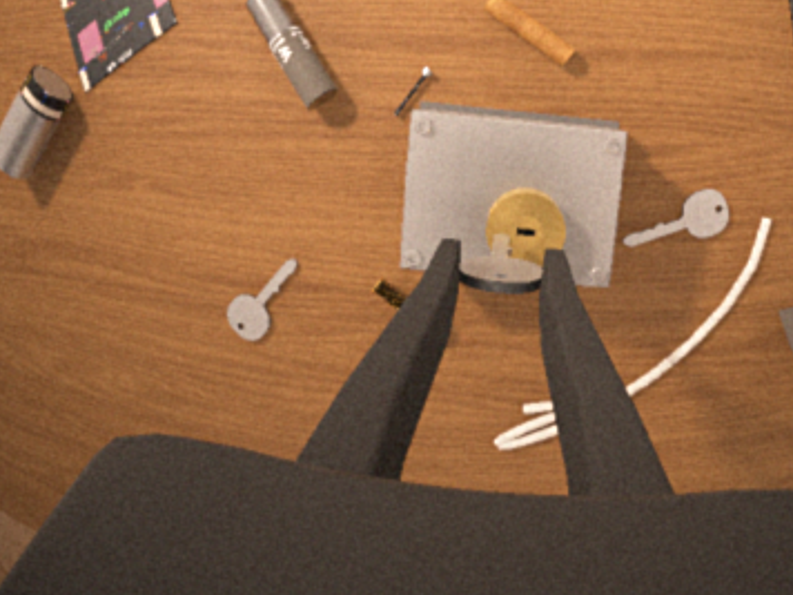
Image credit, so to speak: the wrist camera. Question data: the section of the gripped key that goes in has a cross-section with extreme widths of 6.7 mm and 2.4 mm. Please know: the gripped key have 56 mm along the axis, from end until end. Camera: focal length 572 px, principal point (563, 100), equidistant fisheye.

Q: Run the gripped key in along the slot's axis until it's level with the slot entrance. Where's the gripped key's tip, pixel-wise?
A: (503, 231)

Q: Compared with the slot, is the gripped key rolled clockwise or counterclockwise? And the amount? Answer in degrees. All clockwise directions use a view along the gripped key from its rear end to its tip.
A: Can't tell exactly from this view: somewhere between 16° clockwise and 15° counterclockwise. A closer look or another angle would help.

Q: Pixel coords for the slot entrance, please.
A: (525, 232)

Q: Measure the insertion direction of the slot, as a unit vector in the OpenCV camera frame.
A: [-0.08, 0.00, 1.00]

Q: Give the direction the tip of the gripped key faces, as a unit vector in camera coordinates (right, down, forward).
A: [-0.09, -0.01, 1.00]

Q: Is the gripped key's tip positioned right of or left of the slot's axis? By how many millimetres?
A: left, 8 mm

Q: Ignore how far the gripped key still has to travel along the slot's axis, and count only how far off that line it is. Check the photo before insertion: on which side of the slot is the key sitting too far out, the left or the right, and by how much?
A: The left, 8 mm

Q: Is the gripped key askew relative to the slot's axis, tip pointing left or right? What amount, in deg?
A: 0°

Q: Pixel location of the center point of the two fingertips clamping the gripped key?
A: (500, 272)

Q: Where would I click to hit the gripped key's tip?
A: (503, 236)

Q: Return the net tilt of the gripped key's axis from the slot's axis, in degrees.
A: 0°
